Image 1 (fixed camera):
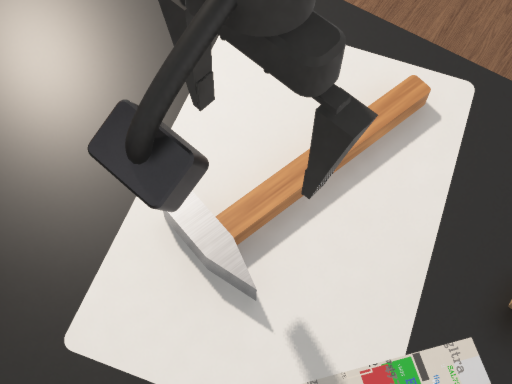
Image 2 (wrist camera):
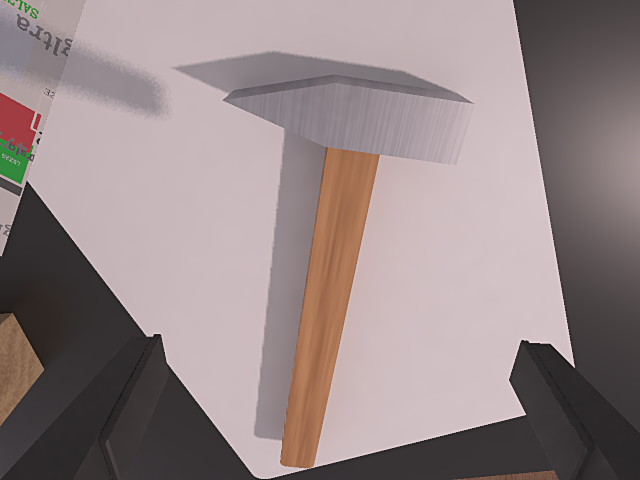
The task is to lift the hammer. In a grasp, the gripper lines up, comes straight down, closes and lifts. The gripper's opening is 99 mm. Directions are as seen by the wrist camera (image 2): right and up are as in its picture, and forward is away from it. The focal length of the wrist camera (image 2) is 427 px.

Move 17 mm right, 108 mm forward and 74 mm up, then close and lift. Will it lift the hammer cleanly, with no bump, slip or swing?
Yes.

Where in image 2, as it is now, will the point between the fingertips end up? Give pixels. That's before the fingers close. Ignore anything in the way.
[362, 163]

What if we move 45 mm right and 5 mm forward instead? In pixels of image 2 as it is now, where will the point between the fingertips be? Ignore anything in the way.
[490, 352]

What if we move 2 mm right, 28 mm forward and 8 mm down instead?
[343, 357]

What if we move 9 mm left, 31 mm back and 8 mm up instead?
[303, 359]

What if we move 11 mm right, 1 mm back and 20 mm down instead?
[378, 428]
